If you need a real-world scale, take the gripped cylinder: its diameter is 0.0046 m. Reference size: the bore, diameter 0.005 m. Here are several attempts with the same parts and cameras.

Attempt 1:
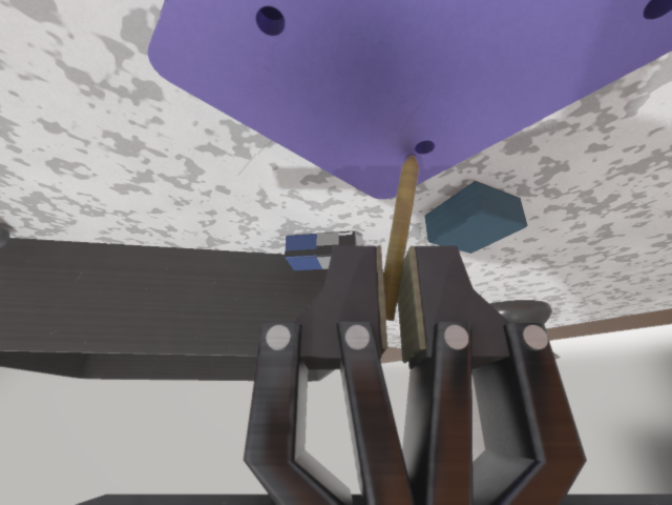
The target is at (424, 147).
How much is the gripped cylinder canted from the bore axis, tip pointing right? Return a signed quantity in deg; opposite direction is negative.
15.4
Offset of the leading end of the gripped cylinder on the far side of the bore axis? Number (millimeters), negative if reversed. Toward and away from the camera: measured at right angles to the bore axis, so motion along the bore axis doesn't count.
2.0
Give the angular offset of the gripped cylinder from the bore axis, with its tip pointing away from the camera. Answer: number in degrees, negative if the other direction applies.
-14.1
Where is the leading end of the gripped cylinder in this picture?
(412, 156)
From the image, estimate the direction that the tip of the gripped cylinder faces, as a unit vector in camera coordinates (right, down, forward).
[0.18, -0.98, 0.11]
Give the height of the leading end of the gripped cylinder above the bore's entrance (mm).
0.4 mm

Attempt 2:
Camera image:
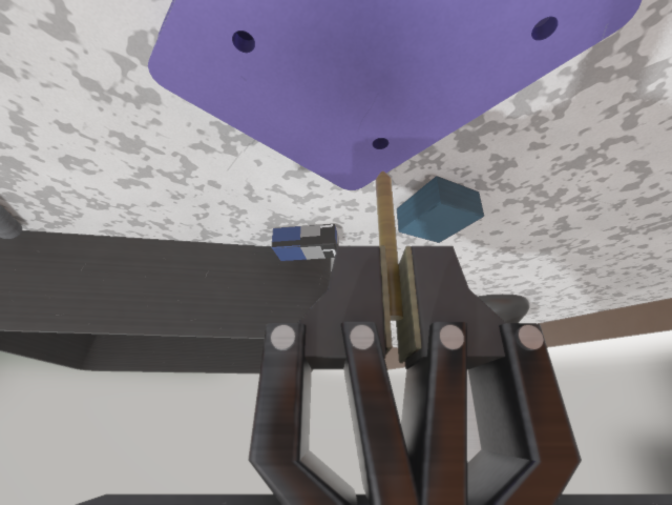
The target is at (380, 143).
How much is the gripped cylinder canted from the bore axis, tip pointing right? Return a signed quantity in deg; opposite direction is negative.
0.0
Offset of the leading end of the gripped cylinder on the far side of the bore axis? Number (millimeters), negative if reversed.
0.0
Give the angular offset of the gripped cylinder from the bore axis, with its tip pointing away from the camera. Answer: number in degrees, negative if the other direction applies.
0.0
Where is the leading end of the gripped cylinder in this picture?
(382, 172)
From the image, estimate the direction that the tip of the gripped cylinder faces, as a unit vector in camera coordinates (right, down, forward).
[0.00, -0.90, 0.44]
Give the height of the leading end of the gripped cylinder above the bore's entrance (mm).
10.9 mm

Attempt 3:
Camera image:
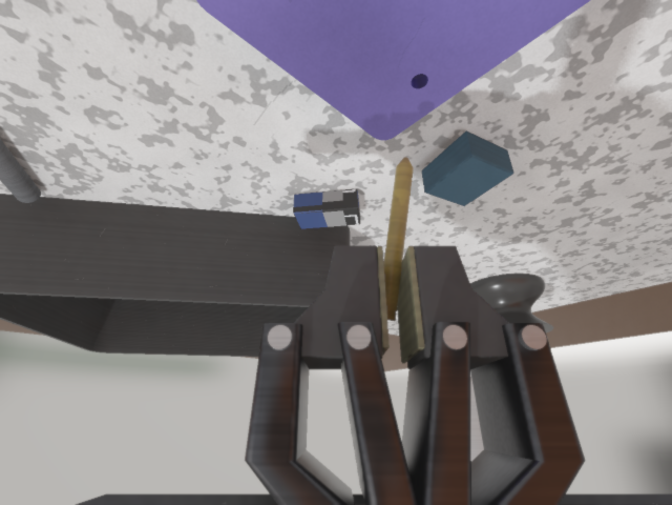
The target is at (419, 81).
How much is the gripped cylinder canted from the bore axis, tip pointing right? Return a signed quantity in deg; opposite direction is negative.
12.9
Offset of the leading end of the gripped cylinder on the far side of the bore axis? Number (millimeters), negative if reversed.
0.2
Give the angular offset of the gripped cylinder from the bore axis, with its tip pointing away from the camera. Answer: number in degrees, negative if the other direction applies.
-13.0
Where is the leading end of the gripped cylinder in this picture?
(405, 158)
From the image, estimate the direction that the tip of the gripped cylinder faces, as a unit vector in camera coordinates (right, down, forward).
[0.15, -0.97, 0.17]
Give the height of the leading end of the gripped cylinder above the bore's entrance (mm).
27.4 mm

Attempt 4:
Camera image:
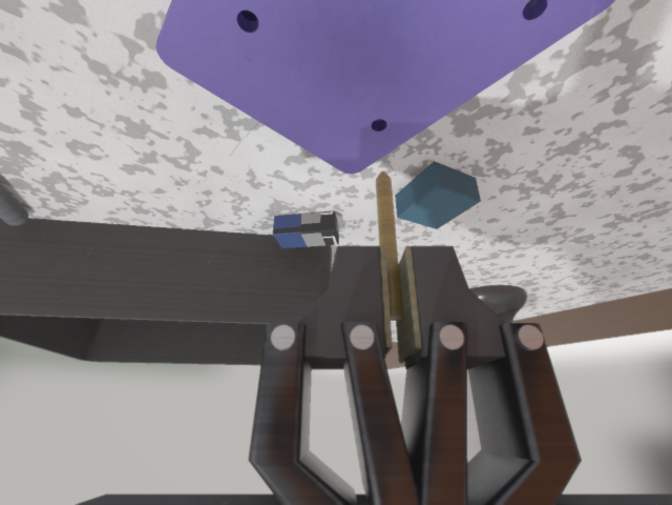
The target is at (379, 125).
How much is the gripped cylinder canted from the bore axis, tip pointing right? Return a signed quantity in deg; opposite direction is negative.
0.0
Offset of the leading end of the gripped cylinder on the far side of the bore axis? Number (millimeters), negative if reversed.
-0.2
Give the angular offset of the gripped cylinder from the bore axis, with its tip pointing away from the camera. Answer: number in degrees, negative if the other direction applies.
0.0
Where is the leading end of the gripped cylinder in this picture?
(382, 172)
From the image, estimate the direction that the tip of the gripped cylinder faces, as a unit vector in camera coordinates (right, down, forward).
[0.00, -0.90, 0.44]
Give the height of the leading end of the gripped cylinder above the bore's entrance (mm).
18.6 mm

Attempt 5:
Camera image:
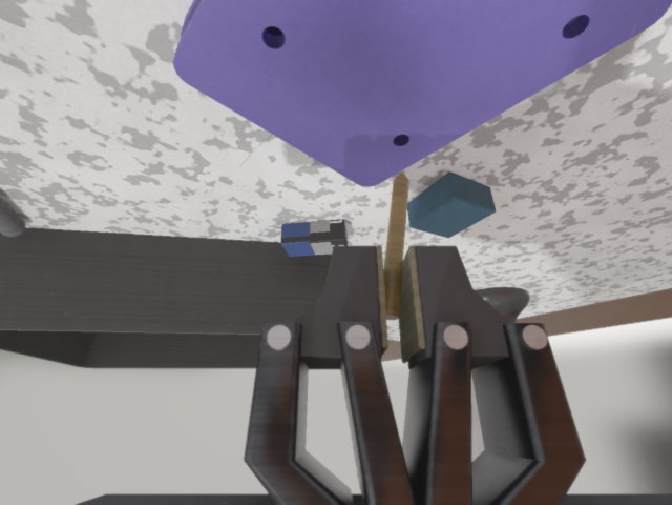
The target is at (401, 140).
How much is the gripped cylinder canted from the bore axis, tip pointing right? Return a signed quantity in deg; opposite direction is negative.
9.3
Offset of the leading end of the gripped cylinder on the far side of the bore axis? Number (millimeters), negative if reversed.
0.3
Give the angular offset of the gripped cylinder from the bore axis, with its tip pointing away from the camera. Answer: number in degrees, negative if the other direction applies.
4.2
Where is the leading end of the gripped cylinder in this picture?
(401, 174)
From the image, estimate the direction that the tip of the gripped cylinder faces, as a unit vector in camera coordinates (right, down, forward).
[0.16, -0.88, 0.44]
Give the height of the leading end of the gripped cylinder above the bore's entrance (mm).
12.1 mm

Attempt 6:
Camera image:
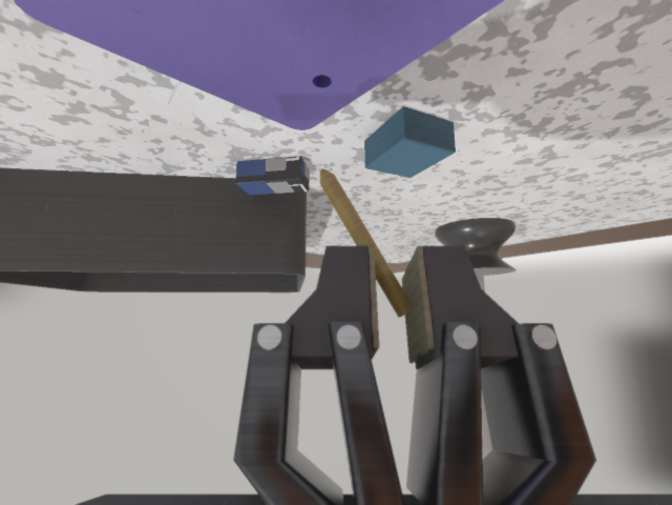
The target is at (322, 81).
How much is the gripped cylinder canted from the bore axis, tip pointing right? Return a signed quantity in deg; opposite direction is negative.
-29.1
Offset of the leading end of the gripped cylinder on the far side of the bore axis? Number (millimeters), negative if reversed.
5.5
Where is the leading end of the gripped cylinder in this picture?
(322, 170)
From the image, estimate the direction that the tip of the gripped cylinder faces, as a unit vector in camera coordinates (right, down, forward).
[-0.49, -0.86, 0.15]
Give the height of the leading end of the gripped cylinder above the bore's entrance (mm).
22.1 mm

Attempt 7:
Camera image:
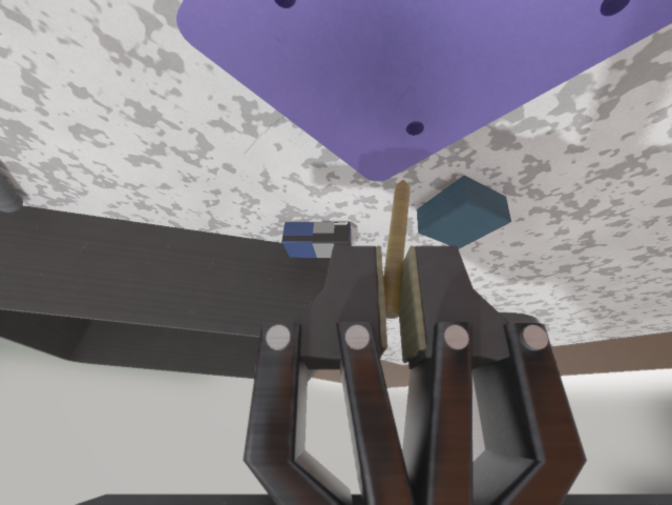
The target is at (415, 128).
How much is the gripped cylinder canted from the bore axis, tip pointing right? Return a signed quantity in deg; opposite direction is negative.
5.8
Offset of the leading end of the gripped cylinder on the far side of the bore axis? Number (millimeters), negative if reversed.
10.3
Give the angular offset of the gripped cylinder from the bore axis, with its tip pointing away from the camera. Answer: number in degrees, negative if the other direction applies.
5.8
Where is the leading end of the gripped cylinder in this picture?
(403, 181)
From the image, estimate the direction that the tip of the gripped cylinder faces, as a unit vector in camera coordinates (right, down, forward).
[0.18, -0.83, 0.53]
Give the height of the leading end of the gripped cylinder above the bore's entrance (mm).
10.0 mm

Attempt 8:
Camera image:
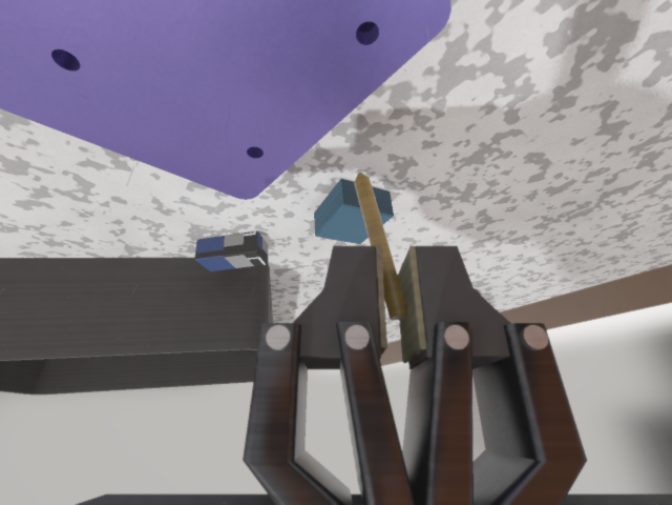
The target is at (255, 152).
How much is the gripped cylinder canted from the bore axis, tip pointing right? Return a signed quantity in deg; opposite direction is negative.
-6.7
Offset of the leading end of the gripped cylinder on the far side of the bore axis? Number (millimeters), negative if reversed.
-2.0
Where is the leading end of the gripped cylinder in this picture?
(359, 173)
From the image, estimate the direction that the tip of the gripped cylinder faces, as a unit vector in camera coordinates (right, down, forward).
[-0.19, -0.89, 0.43]
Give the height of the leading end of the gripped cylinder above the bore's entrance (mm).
10.6 mm
